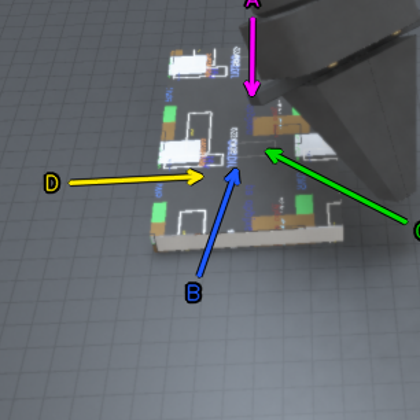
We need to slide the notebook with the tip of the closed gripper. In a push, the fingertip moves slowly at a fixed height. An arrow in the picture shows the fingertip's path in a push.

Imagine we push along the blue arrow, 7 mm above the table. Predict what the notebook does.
It slides along with almost no turn.

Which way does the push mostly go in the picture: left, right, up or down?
up

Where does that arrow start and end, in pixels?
From [199, 275] to [235, 170]
